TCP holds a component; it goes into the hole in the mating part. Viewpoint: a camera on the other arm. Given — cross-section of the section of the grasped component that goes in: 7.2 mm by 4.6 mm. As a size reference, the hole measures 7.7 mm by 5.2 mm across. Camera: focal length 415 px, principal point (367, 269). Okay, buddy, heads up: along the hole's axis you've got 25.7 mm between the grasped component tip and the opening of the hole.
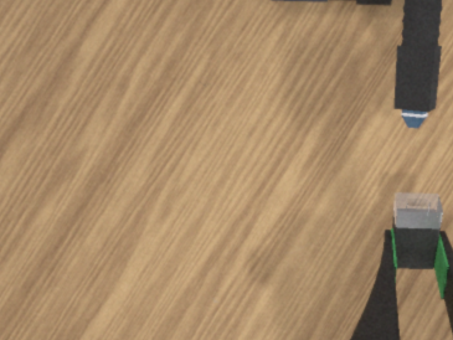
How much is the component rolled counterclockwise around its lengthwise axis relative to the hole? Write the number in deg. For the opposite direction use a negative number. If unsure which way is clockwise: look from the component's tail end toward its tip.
-23
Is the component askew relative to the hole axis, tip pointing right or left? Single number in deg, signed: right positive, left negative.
+2
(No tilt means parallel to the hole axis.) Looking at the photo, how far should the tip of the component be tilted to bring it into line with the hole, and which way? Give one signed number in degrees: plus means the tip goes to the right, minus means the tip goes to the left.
-2°
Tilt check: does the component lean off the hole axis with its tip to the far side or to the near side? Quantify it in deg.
9° to the near side
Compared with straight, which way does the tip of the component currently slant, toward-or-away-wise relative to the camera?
Toward the camera
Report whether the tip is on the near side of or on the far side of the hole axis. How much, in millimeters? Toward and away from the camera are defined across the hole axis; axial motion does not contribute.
1.1 mm to the near side
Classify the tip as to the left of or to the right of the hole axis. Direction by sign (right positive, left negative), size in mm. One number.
-4.1
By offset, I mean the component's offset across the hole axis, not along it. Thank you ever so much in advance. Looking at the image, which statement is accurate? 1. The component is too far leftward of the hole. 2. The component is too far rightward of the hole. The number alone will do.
1
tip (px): (413, 127)
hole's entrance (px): (418, 202)
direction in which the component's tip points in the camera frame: [-0.02, 0.86, 0.50]
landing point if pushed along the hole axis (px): (405, 202)
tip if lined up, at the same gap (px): (427, 127)
